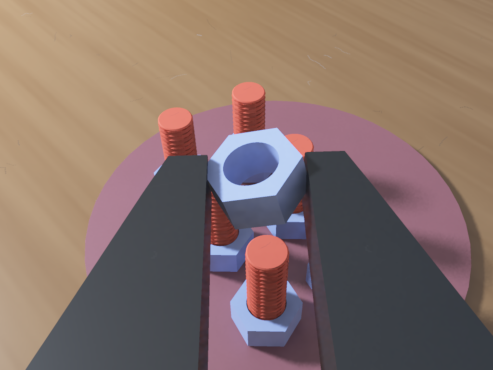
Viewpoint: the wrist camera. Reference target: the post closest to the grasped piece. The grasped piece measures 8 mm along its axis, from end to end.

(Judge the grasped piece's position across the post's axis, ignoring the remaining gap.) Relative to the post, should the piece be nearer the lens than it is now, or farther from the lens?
Farther

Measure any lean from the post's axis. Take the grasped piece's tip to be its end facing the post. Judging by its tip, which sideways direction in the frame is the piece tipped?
Right

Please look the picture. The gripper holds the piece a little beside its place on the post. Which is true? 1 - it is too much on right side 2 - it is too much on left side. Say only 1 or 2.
2
